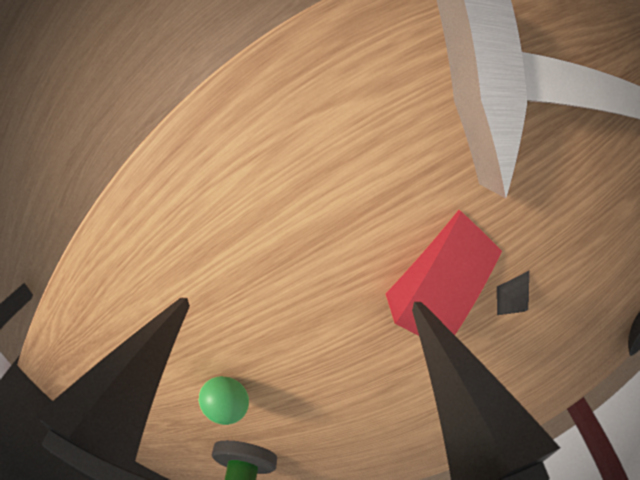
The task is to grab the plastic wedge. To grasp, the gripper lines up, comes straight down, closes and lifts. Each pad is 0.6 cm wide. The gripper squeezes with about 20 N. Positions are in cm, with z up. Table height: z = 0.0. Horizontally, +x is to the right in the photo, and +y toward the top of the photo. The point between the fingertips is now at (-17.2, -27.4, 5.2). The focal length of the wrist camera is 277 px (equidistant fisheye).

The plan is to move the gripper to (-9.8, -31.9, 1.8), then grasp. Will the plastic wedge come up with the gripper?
No

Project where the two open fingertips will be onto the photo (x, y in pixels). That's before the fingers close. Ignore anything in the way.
(349, 329) and (487, 319)
